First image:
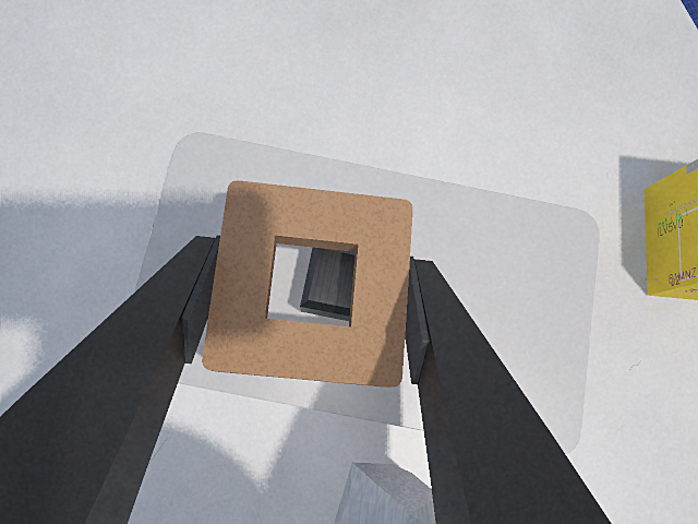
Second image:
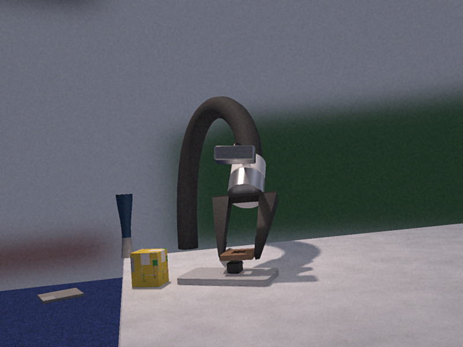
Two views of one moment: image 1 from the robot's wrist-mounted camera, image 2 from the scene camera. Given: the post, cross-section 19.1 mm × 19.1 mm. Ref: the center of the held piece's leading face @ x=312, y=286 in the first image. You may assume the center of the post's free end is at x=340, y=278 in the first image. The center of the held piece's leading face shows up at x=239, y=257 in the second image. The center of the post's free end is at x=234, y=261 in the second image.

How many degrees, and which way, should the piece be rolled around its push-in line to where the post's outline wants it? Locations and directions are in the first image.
5.7° clockwise.
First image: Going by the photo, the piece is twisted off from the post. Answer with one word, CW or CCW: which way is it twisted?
CCW
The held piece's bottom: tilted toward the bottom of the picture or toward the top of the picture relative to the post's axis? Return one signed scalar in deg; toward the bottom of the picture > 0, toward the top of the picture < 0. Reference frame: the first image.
1.5
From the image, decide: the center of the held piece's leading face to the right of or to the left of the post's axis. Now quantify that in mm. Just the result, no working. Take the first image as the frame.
left, 7.8 mm
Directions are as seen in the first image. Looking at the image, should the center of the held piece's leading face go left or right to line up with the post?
right
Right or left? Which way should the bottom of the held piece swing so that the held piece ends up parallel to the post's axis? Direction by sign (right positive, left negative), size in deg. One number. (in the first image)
1.5
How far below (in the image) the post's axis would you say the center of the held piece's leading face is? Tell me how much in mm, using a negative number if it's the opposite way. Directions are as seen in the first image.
3.1
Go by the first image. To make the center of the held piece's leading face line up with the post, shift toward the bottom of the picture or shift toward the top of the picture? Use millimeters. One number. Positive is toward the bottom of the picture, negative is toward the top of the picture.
-3.1
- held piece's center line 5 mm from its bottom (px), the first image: x=312, y=282
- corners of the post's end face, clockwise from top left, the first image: x=319, y=247, x=371, y=258, x=361, y=310, x=308, y=300
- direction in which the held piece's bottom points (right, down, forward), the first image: [-0.09, 0.23, 0.97]
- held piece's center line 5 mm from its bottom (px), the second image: x=239, y=253
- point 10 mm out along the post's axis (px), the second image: x=234, y=254
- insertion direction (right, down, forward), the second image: [0.06, 1.00, -0.02]
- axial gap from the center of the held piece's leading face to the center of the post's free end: 5.7 mm
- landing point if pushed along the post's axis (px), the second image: x=239, y=260
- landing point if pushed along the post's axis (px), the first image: x=312, y=289
